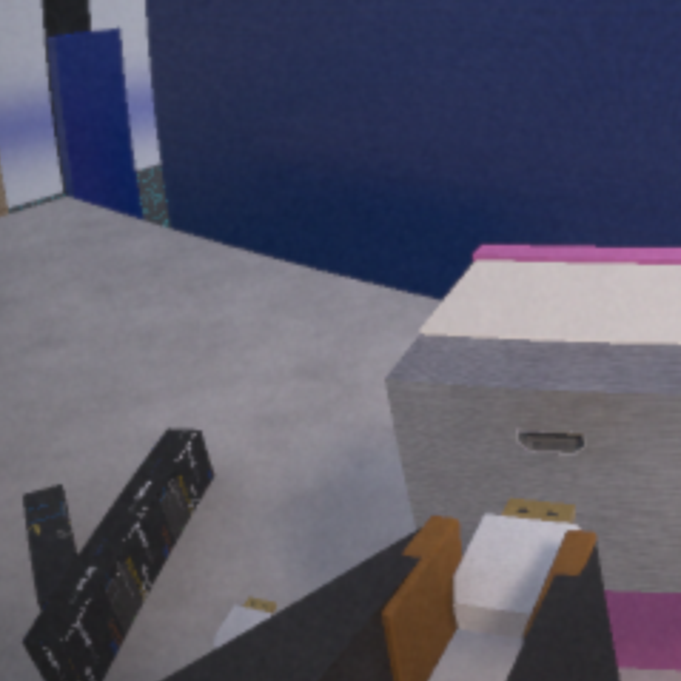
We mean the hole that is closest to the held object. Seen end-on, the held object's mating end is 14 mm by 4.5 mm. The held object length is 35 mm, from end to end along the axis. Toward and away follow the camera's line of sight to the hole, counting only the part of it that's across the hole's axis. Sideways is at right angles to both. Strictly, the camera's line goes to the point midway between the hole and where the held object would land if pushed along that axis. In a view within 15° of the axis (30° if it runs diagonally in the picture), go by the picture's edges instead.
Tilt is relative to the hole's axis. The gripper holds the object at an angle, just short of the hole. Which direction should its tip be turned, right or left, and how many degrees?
Left, 2 degrees
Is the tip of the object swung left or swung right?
It's swung right.
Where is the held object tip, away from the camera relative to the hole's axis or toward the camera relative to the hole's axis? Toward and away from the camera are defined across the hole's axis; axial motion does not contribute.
Away
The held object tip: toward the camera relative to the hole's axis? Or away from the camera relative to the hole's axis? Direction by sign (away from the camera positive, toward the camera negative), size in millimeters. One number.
7.3
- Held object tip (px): (543, 509)
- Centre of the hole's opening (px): (551, 442)
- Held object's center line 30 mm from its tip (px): (505, 602)
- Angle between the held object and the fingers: 11 degrees
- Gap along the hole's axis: 14.2 mm
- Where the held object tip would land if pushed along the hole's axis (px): (555, 471)
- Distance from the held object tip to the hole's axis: 7.9 mm
